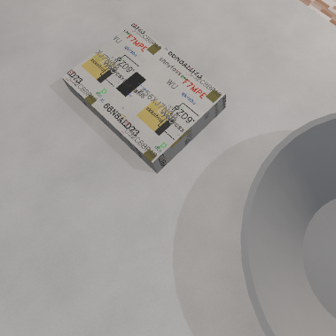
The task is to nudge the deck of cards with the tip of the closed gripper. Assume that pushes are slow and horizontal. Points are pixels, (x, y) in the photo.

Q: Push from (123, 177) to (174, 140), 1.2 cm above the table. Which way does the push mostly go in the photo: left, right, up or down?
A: right

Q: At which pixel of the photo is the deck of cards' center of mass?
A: (144, 92)

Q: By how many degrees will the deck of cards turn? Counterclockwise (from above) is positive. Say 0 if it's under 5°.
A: 23
